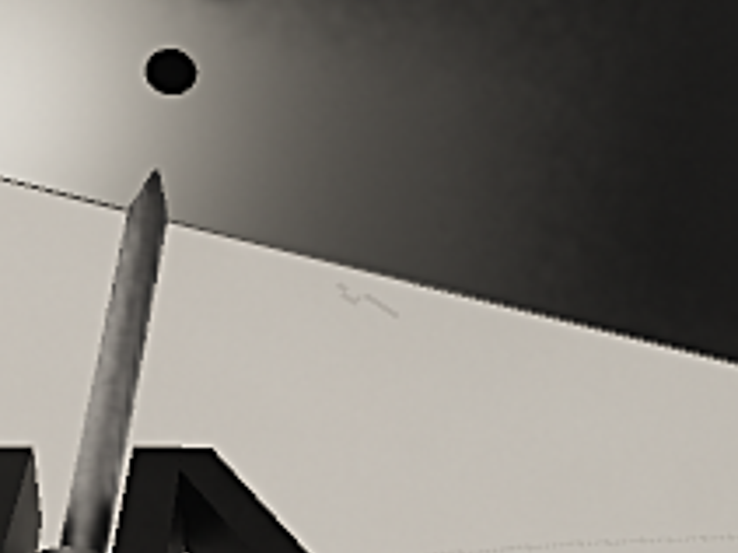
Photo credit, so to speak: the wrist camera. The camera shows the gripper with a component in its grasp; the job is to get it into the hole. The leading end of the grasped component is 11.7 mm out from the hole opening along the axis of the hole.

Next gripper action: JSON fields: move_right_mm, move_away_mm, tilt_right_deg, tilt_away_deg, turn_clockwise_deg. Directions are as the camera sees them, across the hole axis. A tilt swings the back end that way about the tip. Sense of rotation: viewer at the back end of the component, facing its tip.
{"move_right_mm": -0.1, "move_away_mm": -0.8, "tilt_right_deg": 1, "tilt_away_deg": -14, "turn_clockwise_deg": 0}

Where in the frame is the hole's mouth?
(170, 72)

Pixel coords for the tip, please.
(156, 171)

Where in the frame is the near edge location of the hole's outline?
(174, 49)

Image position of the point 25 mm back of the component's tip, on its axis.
(90, 513)

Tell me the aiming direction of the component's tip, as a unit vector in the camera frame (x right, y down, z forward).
[0.07, -0.73, 0.68]

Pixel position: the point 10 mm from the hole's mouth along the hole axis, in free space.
(158, 147)

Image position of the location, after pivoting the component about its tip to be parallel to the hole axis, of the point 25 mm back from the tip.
(113, 432)

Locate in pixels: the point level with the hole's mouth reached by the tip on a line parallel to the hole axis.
(170, 82)

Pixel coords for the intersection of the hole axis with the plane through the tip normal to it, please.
(156, 160)
